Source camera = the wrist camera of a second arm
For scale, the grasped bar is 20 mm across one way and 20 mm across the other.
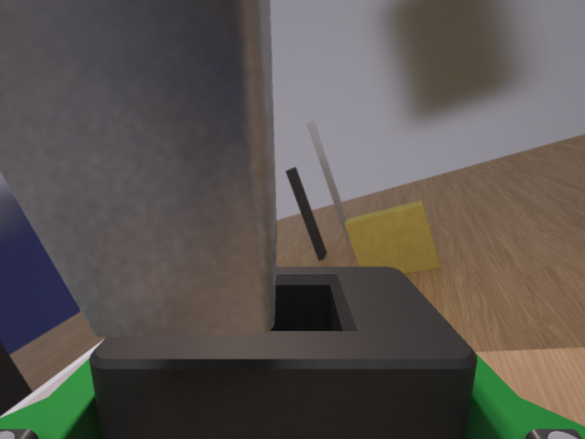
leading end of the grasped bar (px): (202, 270)
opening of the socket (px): (287, 297)
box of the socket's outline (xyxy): [228, 277, 344, 324]
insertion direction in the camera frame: [0.00, 0.98, 0.22]
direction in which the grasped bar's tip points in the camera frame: [-0.01, 0.83, 0.56]
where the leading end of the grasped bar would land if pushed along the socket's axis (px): (208, 362)
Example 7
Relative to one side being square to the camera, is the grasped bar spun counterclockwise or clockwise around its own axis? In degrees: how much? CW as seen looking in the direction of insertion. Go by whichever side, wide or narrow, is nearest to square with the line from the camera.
20° clockwise
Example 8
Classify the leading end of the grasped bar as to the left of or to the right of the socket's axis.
left
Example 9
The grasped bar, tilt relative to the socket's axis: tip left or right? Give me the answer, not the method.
right
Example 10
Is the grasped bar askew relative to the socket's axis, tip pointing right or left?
right
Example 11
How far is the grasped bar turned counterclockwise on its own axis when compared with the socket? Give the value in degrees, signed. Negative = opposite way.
2
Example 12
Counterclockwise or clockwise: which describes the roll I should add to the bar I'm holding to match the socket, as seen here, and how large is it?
Clockwise, 2°.
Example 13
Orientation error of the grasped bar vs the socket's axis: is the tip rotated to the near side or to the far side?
far side
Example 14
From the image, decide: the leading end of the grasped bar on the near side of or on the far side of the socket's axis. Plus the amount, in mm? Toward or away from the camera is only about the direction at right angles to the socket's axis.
18.6 mm to the near side
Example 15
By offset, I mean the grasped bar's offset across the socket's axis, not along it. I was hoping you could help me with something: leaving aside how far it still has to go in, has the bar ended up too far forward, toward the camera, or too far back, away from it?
forward
